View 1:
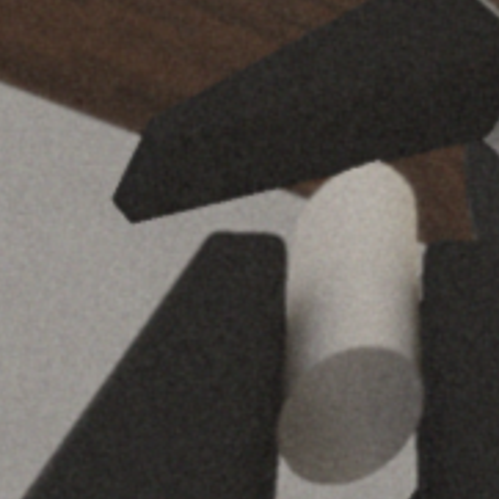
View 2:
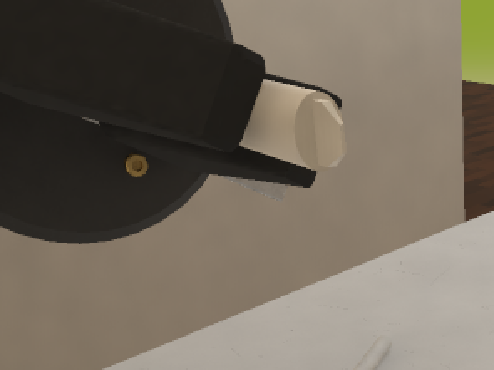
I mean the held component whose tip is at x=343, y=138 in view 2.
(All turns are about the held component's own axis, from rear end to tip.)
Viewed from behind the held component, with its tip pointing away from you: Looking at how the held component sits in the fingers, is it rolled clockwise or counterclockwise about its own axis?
Clockwise

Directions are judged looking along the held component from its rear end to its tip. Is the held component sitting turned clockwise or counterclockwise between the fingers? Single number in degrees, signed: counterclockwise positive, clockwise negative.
-30

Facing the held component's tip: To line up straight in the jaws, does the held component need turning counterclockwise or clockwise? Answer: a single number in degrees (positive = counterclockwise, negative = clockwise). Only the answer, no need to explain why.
-30
